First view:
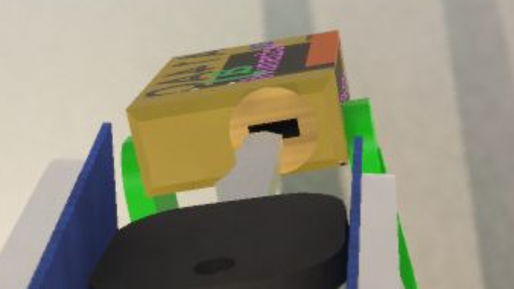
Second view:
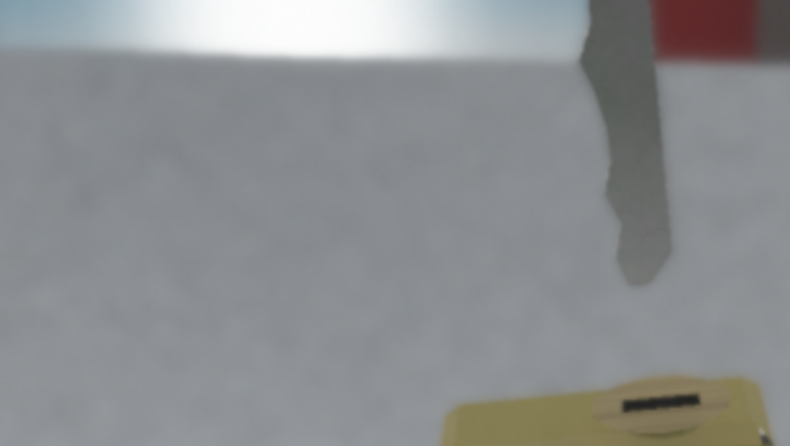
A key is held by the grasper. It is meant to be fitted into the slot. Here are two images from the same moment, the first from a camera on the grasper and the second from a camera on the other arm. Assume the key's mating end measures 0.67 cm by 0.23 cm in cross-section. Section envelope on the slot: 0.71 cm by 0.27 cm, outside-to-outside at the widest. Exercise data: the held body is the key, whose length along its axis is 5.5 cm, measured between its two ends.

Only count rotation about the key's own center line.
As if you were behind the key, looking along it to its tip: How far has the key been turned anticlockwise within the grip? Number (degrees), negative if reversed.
11
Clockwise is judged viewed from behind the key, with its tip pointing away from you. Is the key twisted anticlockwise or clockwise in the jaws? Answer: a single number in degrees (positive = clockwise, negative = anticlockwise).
-11
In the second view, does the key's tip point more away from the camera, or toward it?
away
